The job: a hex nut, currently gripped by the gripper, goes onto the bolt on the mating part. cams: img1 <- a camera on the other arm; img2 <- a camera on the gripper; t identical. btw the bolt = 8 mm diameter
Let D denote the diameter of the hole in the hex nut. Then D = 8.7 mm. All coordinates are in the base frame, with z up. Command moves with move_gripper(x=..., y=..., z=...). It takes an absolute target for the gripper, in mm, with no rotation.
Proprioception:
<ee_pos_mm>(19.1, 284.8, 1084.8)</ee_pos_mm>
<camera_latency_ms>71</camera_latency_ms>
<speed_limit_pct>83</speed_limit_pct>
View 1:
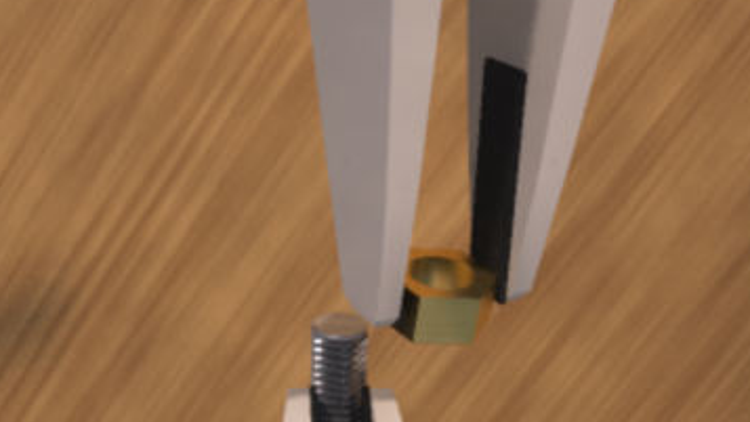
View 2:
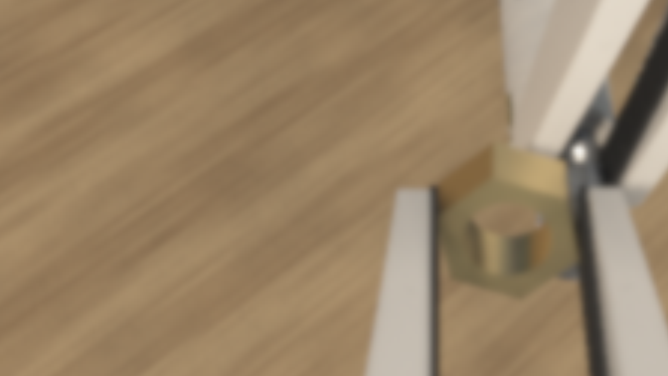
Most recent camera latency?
71 ms
